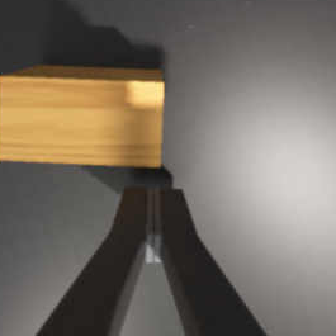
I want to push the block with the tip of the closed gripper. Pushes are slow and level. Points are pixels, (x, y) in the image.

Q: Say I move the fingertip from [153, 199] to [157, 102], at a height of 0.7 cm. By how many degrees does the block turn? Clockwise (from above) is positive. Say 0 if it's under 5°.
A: -31
